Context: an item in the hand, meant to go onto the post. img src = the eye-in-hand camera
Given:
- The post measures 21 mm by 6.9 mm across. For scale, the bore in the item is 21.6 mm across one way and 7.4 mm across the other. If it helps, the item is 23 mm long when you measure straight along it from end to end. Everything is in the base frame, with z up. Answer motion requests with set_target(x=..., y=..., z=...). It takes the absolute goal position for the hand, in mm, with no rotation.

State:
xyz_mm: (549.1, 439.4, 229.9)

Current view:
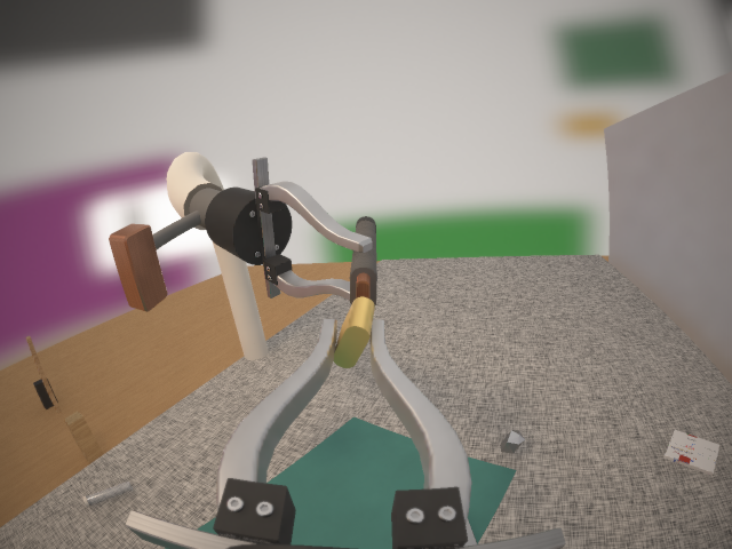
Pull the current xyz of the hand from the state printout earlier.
(549.1, 439.4, 229.9)
